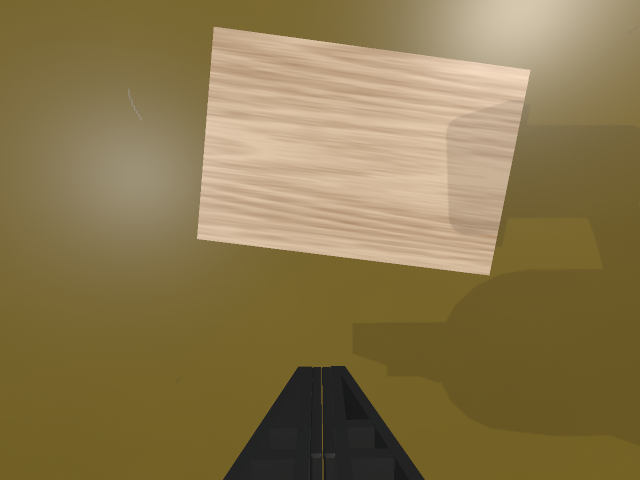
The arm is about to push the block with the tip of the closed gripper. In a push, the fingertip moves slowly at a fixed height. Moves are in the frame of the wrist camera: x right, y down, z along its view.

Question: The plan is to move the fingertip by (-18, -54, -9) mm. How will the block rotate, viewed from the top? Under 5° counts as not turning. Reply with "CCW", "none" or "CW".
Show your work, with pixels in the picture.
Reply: The push goes from (321, 386) to (250, 181).
In the picture, it goes mostly up.
The center of mass is at (350, 161). Projected to the push's height, it's at (354, 158).
The push's line passes left of the center of mass.
Pushing up, left of the center of mass, turns it clockwise.
Answer: CW
